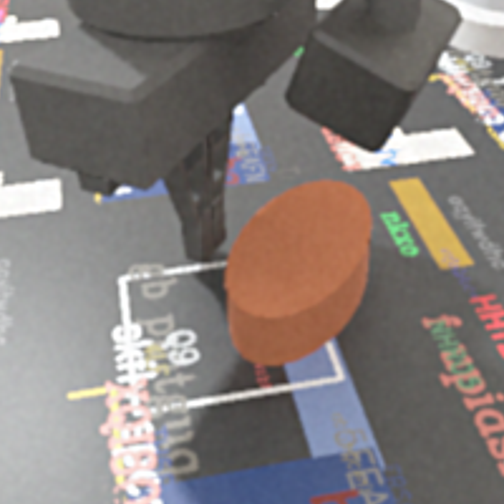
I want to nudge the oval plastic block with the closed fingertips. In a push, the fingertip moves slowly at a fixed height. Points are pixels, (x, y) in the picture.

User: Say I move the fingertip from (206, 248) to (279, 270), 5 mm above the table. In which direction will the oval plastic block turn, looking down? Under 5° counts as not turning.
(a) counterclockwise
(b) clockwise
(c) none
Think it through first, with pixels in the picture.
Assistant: In the picture, it goes mostly right.
The center of mass is at (301, 266). Projected to the push's height, it's at (300, 277).
The push's line passes through the center of mass.
Pushing right, through the center of mass, slides it with almost no turn.
Answer: c
